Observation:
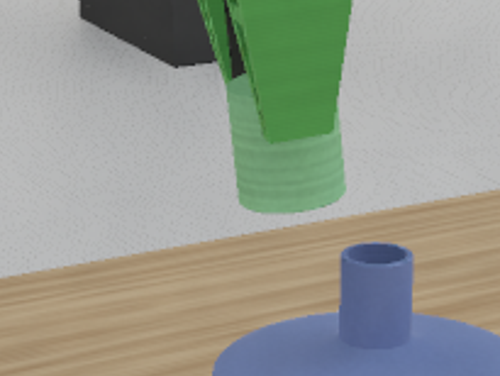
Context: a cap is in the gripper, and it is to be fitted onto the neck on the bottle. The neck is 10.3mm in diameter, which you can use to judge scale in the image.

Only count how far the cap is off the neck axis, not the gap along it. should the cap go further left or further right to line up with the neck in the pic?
further right
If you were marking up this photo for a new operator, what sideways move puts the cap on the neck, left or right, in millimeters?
Right, 12 mm
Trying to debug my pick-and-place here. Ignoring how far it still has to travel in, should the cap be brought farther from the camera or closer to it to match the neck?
Farther
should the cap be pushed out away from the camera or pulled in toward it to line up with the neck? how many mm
pushed out away from the camera, 3 mm
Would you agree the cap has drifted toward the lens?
Yes
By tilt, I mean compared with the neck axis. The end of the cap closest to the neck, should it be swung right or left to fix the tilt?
It should be swung left.
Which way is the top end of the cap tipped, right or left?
It's tipped left.
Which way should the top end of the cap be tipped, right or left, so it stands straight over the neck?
It should be tipped right.
